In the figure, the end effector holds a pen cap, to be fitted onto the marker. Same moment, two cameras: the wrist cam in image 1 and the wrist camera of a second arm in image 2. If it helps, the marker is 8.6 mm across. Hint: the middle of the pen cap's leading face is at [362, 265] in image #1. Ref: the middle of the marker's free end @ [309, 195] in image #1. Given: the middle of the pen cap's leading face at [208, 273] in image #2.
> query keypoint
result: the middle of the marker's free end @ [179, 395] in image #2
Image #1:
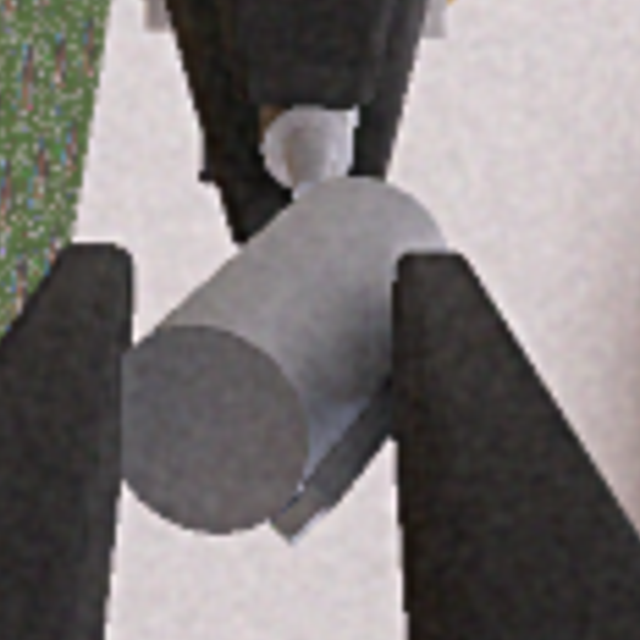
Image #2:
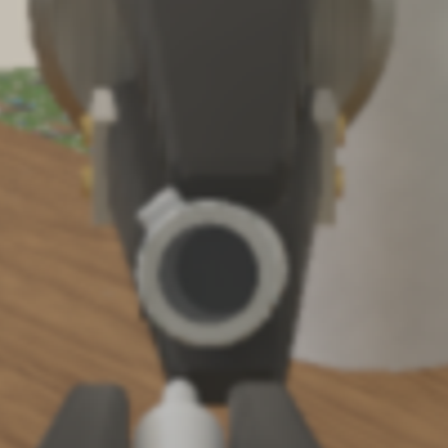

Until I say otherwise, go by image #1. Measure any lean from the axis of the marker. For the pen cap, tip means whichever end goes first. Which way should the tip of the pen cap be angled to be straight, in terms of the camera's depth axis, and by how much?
Toward the camera, 5°
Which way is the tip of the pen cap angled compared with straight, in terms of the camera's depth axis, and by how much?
Away from the camera, 5°
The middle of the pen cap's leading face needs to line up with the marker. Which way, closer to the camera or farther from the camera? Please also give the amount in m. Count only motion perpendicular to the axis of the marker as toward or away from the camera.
farther, 0.003 m
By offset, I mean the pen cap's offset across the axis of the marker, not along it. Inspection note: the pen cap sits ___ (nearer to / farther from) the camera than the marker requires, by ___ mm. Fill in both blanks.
Nearer to, 3 mm
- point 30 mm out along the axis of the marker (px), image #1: [312, 349]
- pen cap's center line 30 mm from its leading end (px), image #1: [226, 407]
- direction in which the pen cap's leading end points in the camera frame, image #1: [0.32, -0.18, 0.93]
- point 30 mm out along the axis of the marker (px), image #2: [179, 279]
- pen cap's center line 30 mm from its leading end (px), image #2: [221, 268]
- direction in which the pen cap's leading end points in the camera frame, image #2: [-0.06, -0.06, -1.00]
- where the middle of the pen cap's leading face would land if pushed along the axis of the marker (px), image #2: [211, 355]
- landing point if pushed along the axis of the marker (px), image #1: [356, 163]
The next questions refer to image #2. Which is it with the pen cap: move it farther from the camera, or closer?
Move it farther from the camera, 4 mm.
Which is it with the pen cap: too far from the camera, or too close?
Too close to the camera, 4 mm.
